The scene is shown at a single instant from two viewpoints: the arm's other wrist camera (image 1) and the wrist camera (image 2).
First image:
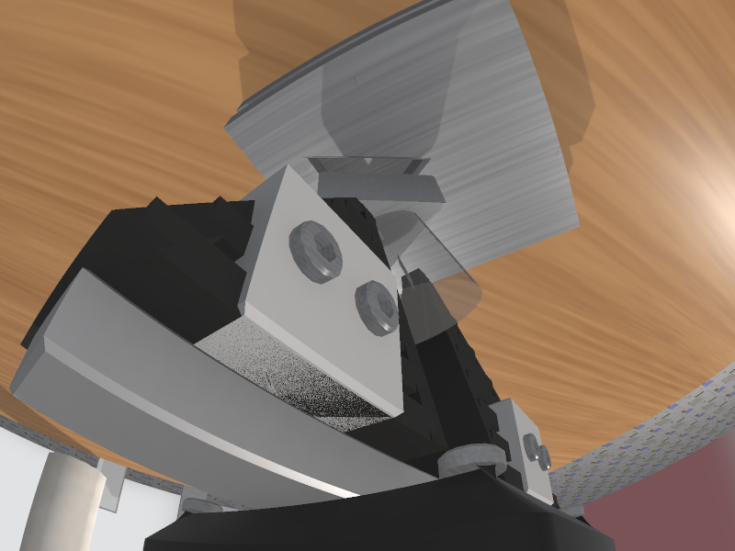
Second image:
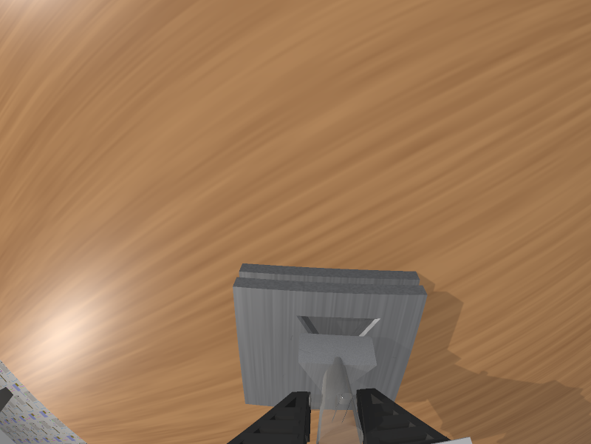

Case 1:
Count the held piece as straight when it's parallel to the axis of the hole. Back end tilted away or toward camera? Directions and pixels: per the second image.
away
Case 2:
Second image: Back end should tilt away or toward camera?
toward
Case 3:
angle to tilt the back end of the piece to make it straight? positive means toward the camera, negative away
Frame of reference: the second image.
+6.6°
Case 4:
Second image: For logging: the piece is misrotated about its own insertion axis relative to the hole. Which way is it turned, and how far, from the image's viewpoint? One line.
clockwise 3.5 degrees
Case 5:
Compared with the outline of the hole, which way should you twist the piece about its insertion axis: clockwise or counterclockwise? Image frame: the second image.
Twist it counterclockwise.
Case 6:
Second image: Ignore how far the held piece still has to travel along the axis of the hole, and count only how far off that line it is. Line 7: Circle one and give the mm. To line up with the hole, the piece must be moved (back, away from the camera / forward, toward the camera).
Forward, toward the camera, 2 mm
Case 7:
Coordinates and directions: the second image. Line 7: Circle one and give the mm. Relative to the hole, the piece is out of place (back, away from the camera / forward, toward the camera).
Back, away from the camera, 2 mm
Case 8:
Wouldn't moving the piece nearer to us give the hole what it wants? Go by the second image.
Yes
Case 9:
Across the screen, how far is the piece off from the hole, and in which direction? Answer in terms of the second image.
2 mm to the left
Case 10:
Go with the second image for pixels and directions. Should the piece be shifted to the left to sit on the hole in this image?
No
